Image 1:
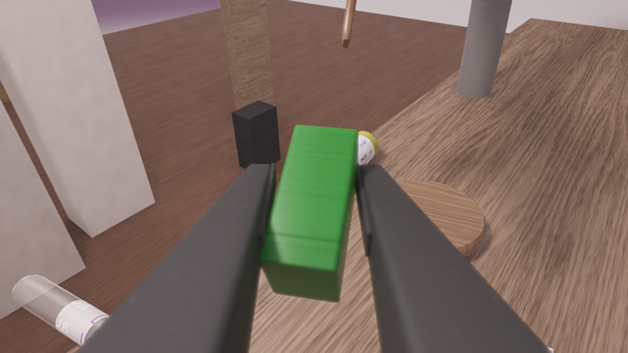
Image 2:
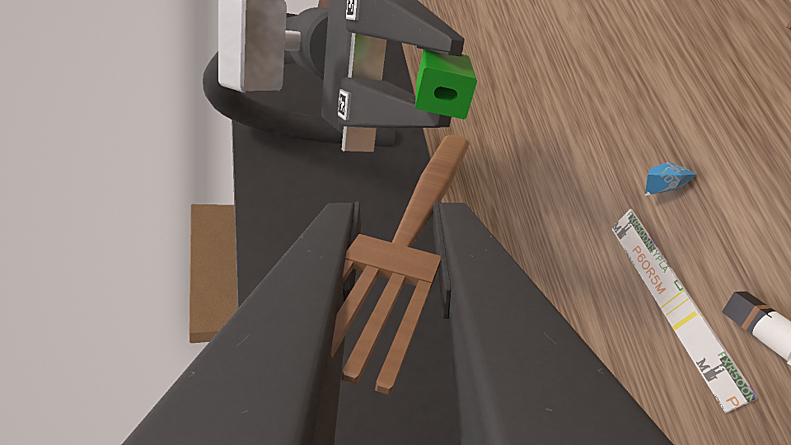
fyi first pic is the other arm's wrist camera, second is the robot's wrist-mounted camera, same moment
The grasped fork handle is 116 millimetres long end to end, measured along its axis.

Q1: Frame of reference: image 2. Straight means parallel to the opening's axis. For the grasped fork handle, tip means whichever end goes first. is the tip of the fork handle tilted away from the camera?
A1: yes

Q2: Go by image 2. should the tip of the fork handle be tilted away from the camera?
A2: no

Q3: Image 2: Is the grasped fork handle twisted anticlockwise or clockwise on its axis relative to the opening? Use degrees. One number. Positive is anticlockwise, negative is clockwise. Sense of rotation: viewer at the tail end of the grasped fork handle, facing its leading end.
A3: 4

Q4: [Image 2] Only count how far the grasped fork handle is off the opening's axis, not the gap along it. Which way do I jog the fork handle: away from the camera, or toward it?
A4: away

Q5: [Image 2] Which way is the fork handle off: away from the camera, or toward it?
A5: toward

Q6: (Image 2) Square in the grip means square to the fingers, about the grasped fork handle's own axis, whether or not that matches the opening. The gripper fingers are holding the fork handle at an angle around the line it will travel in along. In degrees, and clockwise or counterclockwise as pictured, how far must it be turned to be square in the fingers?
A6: 8 degrees, counterclockwise

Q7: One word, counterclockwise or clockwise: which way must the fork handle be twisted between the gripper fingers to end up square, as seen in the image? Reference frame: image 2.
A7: counterclockwise

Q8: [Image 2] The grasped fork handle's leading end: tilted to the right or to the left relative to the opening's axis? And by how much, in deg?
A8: 12° right

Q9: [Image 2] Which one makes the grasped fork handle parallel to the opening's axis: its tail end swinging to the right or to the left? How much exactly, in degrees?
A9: 12° right

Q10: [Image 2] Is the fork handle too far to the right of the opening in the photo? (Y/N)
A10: Y

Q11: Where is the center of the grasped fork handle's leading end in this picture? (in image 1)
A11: [345, 43]

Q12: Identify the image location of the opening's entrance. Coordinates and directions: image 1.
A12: [328, 152]

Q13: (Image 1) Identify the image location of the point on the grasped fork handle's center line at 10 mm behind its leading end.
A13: [348, 24]

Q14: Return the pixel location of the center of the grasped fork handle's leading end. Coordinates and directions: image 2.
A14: [458, 139]

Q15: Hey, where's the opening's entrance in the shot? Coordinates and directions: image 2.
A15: [445, 94]

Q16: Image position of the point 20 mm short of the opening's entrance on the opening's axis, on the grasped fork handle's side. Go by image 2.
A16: [447, 108]

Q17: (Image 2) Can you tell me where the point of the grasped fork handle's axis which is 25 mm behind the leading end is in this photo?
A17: [444, 163]

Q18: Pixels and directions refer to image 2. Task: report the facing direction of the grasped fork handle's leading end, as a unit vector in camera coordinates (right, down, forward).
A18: [0.26, -0.45, 0.85]

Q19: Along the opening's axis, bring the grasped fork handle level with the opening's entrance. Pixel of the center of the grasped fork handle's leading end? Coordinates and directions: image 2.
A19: [450, 90]

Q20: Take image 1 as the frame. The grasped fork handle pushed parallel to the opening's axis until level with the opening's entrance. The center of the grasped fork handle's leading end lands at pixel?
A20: [322, 155]

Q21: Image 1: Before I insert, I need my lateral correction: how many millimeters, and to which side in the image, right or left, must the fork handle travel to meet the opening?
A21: 2 mm, right

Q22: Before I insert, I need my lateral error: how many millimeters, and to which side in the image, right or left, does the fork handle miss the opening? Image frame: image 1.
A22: 2 mm, left

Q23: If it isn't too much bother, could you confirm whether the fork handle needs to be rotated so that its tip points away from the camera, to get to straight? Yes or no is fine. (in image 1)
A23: No
